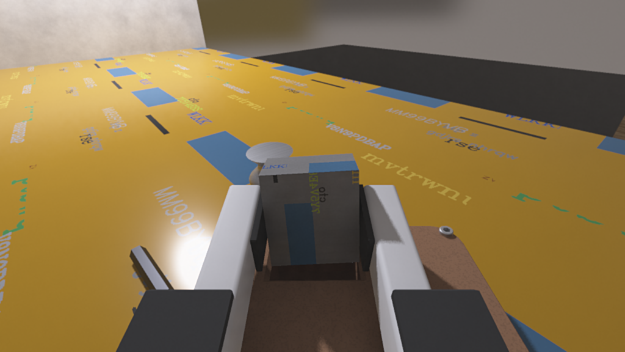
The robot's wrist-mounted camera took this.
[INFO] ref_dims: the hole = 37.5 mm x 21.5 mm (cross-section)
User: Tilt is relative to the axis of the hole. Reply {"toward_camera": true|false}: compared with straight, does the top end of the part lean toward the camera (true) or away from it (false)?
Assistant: {"toward_camera": false}
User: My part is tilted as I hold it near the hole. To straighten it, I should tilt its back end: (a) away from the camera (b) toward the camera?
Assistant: b
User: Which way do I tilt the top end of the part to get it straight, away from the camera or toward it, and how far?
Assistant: Toward the camera, 9 degrees
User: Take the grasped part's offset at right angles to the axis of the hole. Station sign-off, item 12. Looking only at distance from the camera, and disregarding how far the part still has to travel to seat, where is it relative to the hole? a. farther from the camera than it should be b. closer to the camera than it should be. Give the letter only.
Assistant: a
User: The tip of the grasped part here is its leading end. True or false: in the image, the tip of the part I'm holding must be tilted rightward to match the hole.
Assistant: False
